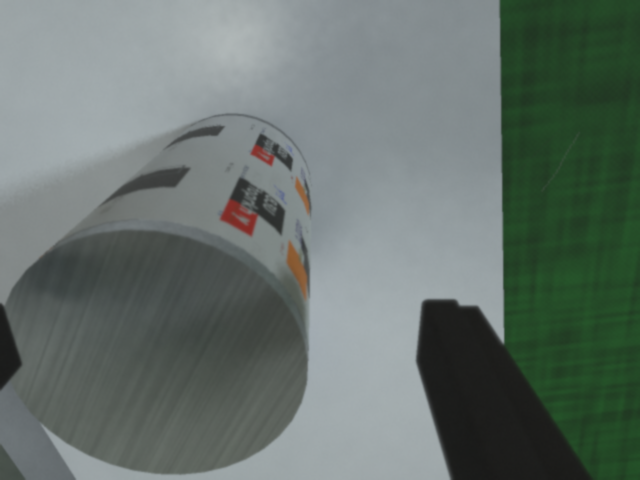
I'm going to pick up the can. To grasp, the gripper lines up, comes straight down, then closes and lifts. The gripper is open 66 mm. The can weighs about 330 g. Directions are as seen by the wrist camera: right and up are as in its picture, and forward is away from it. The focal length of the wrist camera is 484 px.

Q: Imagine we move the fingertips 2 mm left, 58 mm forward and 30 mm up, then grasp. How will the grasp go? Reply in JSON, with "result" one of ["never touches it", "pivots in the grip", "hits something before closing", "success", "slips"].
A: {"result": "hits something before closing"}

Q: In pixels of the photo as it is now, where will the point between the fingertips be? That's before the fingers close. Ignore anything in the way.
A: (254, 189)

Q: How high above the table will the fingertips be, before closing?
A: 75 mm
